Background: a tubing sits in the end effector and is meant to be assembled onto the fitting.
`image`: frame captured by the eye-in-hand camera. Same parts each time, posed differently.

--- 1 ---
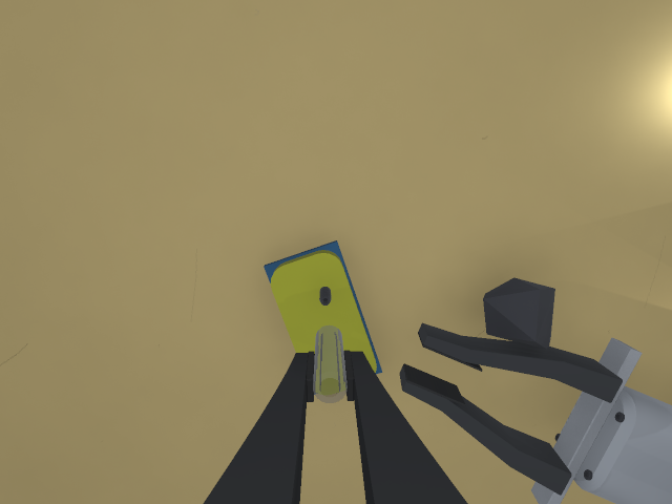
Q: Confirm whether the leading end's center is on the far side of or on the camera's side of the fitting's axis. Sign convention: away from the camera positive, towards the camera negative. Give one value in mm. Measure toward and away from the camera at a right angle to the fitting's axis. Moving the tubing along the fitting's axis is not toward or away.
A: 0.6

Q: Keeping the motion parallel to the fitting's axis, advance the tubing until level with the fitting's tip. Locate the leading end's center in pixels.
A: (327, 302)

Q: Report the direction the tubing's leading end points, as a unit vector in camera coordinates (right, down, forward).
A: [-0.03, -0.19, 0.98]

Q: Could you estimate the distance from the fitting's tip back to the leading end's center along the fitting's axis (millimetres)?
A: 48.3 mm

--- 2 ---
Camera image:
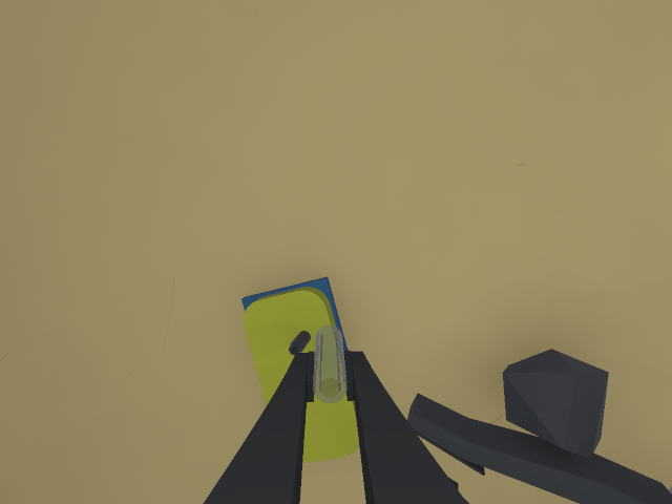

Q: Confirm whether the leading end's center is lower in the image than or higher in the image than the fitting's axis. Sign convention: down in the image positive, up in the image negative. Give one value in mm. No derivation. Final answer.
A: -7.8

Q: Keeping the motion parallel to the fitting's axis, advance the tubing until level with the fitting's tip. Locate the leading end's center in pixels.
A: (330, 334)

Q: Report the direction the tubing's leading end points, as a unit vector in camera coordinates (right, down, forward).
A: [-0.03, -0.19, 0.98]

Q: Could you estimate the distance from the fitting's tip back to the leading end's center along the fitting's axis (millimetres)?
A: 3.6 mm

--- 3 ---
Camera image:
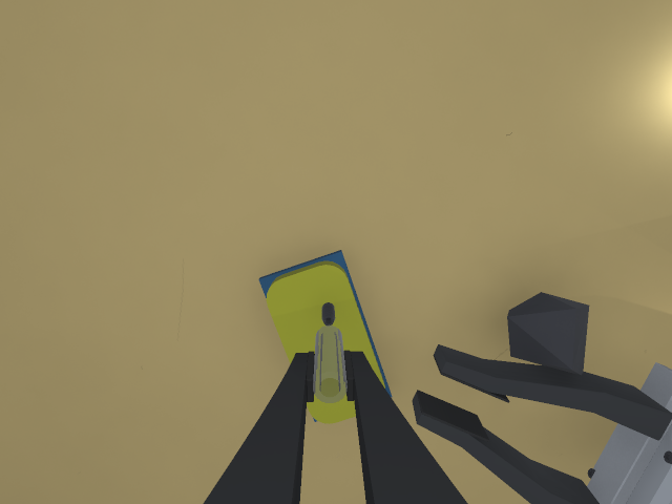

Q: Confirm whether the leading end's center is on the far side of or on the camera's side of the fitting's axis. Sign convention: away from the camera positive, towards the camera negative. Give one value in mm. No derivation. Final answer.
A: 0.0

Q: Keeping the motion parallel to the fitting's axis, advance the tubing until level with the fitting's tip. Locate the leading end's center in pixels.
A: (328, 320)

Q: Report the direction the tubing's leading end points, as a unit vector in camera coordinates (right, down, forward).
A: [-0.03, -0.19, 0.98]

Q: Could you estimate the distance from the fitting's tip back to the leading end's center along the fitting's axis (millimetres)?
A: 19.7 mm

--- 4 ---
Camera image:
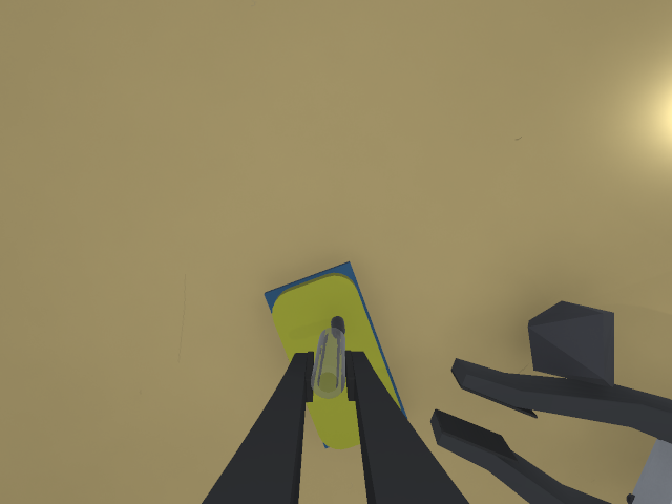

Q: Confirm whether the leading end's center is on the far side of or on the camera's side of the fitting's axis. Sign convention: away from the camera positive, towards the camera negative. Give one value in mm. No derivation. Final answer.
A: 0.1

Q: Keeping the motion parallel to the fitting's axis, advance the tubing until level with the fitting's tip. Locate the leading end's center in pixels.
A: (332, 334)

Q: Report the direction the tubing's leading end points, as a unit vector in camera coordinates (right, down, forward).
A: [0.03, -0.12, 0.99]

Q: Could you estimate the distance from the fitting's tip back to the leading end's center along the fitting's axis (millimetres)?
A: 7.5 mm

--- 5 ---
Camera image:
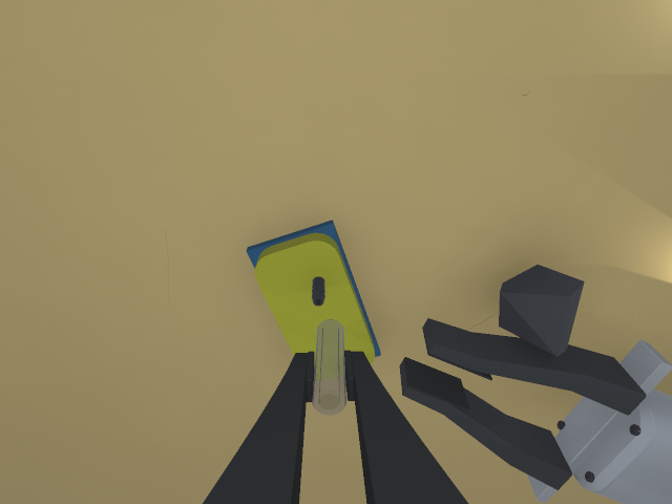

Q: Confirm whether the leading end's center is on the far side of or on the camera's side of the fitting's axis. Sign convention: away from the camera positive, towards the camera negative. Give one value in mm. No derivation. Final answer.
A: 0.6

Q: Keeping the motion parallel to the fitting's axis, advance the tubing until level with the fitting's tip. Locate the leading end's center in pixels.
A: (329, 302)

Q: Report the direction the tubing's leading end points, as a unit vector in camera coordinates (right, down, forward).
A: [0.00, -0.40, 0.92]

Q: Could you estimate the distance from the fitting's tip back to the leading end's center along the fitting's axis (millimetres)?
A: 20.8 mm

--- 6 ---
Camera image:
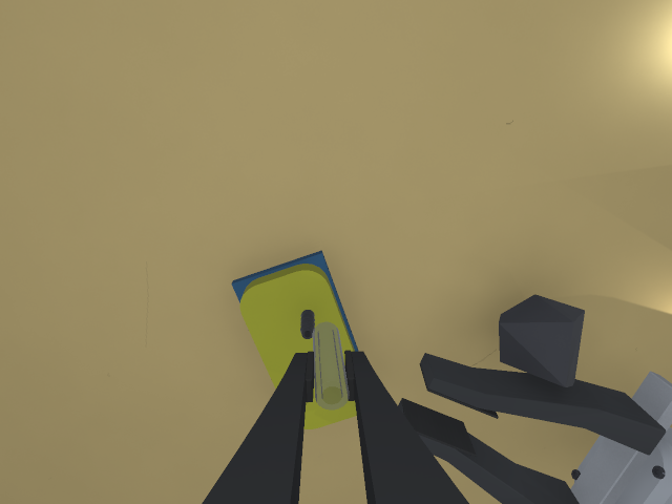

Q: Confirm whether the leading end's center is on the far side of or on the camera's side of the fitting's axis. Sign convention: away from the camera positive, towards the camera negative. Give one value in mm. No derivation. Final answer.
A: -2.4

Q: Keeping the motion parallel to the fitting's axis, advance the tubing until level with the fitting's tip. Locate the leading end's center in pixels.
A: (325, 328)

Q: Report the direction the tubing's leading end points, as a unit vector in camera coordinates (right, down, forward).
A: [-0.07, -0.30, 0.95]

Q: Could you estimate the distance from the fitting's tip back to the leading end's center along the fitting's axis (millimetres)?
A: 4.5 mm

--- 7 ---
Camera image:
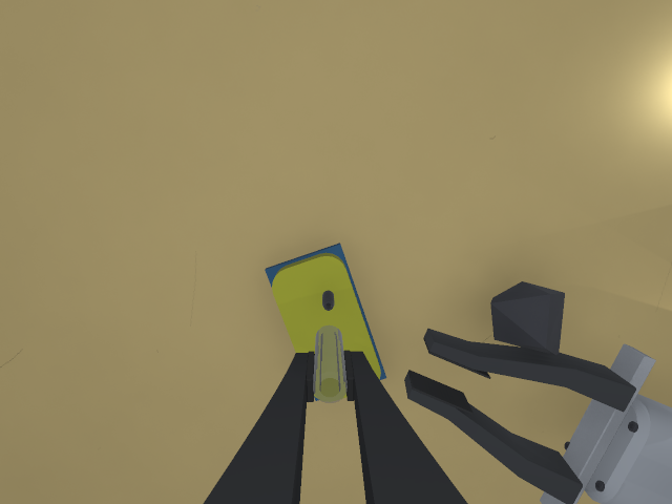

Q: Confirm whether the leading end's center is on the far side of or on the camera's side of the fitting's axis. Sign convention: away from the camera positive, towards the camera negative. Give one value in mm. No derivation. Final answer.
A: 0.0

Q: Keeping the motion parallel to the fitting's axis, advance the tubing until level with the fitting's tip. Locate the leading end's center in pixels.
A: (328, 306)

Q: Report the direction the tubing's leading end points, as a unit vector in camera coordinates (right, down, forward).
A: [-0.03, -0.19, 0.98]

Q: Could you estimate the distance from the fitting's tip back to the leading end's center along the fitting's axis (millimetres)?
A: 41.4 mm

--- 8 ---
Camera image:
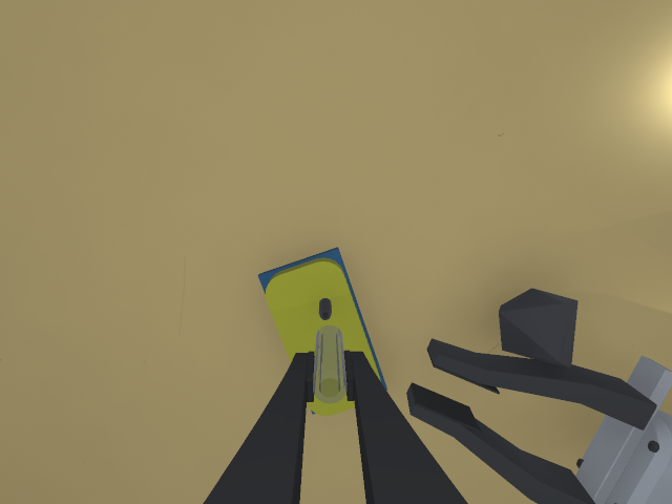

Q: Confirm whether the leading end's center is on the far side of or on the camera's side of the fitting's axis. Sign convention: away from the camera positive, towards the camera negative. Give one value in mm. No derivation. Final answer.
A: 0.0

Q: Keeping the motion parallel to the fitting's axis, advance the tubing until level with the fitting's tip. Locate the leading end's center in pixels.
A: (328, 315)

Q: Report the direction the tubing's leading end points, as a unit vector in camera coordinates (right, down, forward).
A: [-0.02, -0.20, 0.98]

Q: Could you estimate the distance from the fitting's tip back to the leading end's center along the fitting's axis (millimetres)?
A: 26.7 mm
